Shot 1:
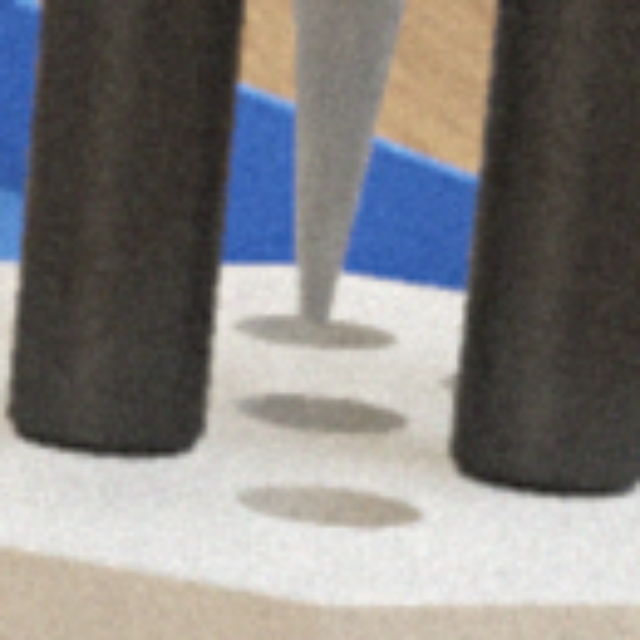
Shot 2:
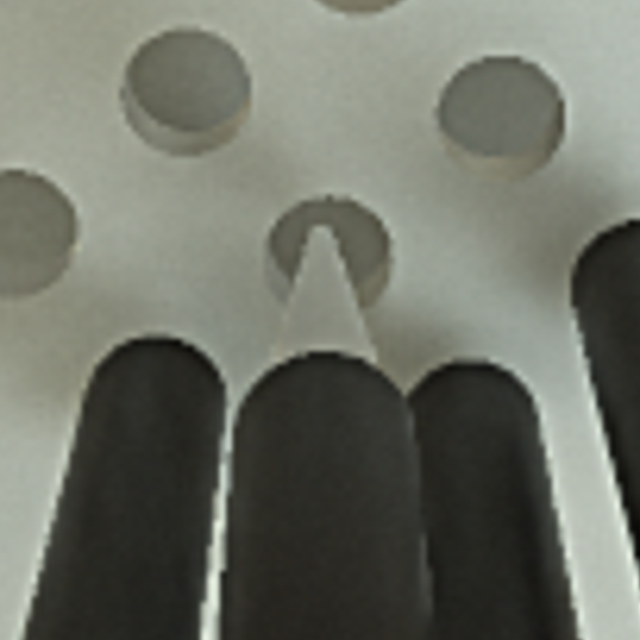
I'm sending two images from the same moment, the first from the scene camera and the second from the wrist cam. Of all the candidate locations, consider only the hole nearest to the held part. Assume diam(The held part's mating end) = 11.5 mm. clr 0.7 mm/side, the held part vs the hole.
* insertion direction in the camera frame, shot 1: [-0.08, 0.95, 0.32]
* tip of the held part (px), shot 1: (312, 320)
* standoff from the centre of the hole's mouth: 5.8 mm
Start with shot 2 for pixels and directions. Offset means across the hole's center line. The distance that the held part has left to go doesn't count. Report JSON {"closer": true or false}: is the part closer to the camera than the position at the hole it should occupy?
{"closer": true}
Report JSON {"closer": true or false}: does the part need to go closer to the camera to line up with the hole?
{"closer": false}
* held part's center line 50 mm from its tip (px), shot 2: (324, 528)
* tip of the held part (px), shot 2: (321, 237)
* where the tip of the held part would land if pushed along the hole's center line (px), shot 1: (304, 399)
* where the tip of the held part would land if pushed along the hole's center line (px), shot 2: (321, 212)
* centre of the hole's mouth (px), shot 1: (321, 413)
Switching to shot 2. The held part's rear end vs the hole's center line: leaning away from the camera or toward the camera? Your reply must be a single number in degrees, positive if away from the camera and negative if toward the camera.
-0.7
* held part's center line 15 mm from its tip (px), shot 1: (336, 115)
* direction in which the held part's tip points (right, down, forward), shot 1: [-0.10, 0.95, 0.30]
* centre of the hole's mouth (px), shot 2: (328, 259)
